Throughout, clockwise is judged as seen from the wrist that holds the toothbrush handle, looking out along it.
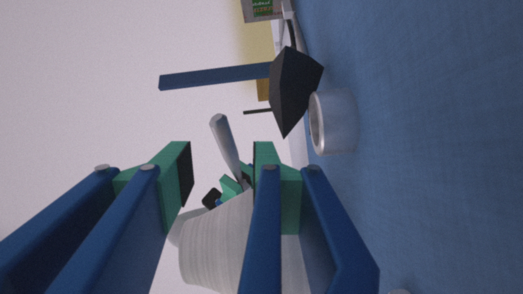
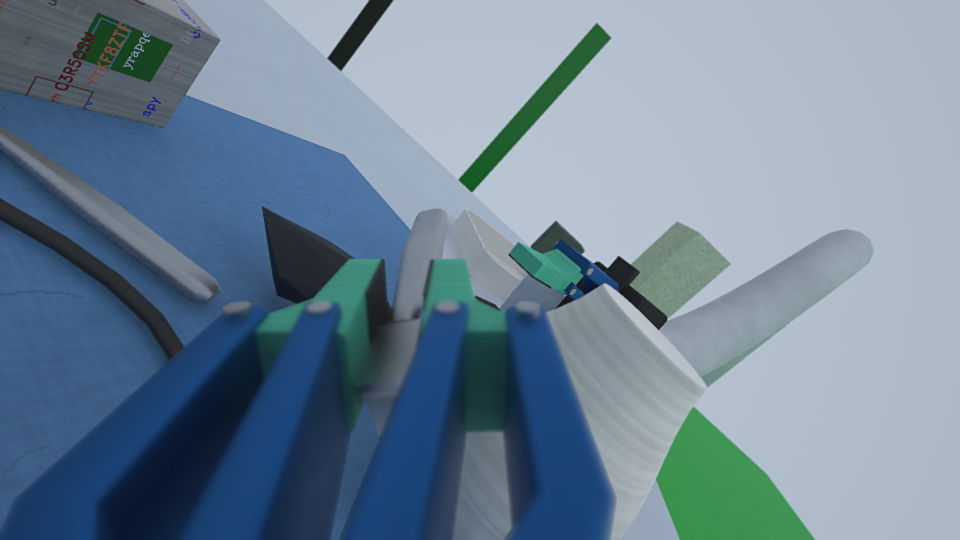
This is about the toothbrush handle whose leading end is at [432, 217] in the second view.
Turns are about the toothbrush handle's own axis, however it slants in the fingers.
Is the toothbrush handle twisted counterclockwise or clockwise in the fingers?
Counterclockwise
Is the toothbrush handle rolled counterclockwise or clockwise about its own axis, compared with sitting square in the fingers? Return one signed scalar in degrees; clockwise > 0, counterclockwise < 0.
-12
